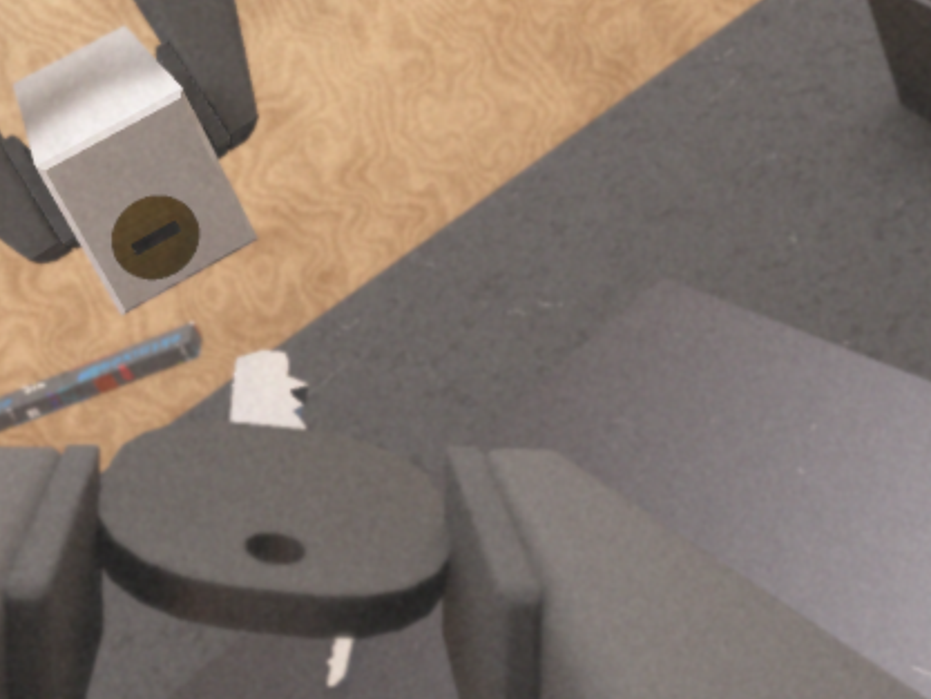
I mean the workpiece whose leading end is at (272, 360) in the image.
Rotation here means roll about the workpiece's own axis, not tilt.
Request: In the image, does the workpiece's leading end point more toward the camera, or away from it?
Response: away

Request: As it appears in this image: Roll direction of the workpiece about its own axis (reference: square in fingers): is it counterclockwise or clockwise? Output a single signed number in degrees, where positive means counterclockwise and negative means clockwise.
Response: -6.1
